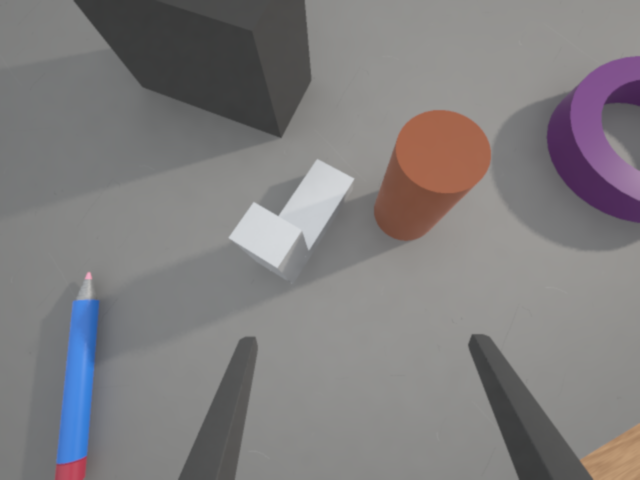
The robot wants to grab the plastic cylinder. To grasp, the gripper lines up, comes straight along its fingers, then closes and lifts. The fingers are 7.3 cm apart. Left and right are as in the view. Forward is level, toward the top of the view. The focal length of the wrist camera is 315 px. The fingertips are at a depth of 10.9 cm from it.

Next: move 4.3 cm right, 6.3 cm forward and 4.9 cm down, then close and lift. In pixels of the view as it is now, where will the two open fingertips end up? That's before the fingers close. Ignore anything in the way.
[361, 217] and [496, 214]

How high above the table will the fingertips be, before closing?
4.6 cm

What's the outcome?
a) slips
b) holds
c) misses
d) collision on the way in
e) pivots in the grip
a
